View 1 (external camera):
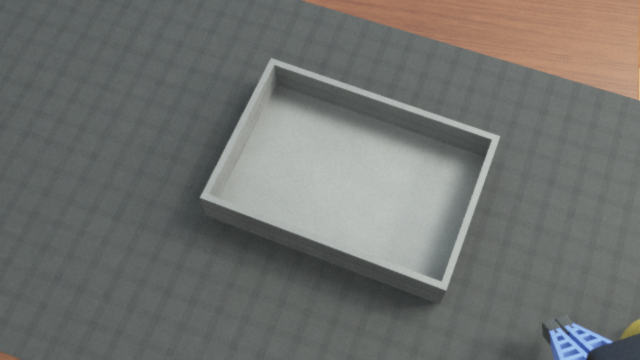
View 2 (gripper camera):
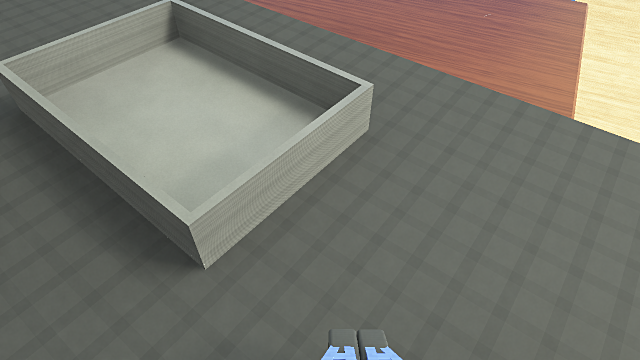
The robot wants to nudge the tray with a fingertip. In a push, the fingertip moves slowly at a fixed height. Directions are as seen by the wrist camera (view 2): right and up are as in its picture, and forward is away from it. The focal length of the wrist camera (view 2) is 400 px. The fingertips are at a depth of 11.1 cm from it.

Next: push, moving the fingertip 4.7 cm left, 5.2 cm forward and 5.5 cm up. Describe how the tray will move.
It slides along with almost no turn.
